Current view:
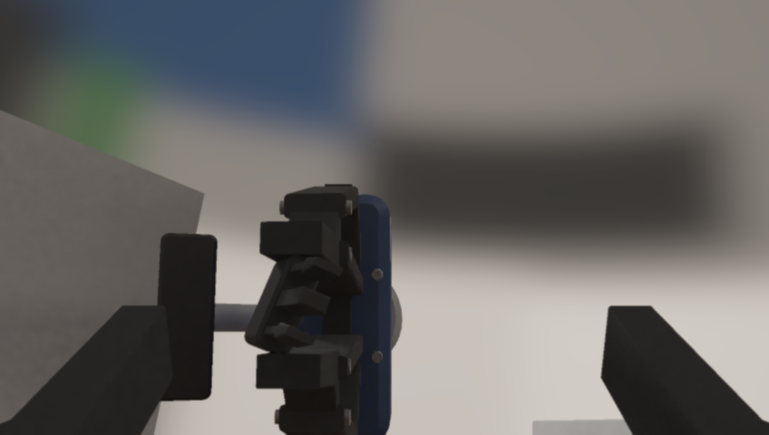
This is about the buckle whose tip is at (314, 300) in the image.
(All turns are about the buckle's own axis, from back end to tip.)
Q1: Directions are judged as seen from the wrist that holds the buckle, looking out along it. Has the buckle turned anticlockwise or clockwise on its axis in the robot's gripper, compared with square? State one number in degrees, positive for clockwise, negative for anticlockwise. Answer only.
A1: -22
